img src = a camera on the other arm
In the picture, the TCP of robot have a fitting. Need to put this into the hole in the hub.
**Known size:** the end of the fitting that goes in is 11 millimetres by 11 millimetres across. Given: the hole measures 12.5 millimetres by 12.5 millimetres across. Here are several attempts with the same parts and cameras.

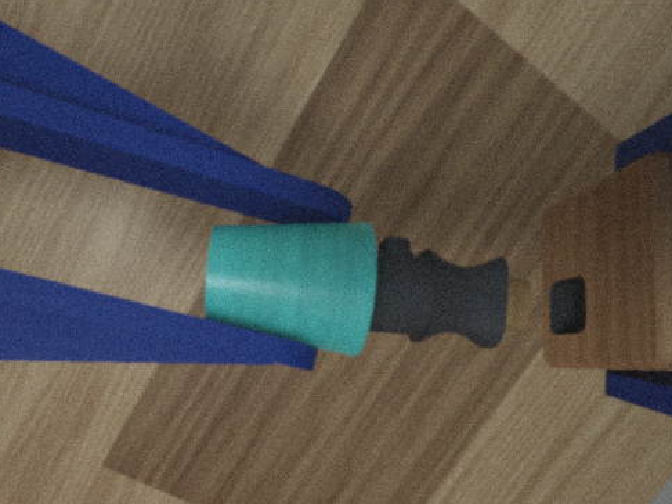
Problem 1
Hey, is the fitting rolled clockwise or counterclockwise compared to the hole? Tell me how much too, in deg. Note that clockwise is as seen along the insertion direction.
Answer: clockwise, 1 deg

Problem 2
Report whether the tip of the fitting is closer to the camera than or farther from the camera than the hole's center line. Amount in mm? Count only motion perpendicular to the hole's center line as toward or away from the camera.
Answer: closer, 2.1 mm

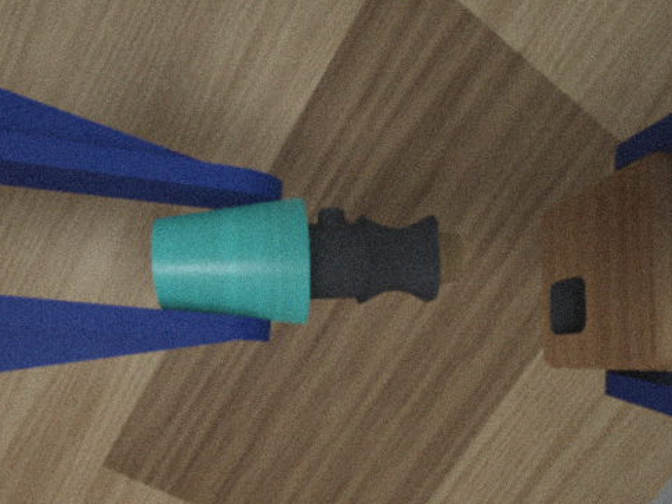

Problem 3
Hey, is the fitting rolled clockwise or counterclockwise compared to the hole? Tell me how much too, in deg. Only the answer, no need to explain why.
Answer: clockwise, 4 deg

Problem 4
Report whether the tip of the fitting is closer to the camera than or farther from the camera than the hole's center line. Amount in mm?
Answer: farther, 7.7 mm
